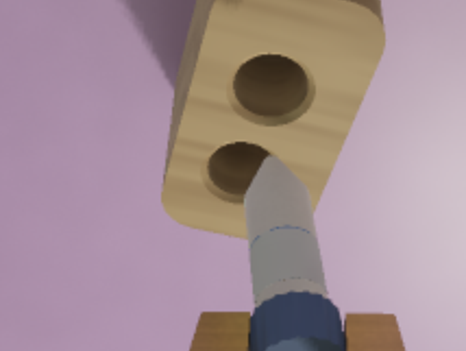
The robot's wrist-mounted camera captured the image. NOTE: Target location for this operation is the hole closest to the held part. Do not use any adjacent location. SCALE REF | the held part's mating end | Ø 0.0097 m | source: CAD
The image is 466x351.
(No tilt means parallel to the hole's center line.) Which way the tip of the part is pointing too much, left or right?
It points too much to the left.
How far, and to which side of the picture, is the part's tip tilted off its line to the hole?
5° to the left
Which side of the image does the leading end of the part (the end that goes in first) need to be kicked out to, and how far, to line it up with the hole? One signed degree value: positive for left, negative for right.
-5°
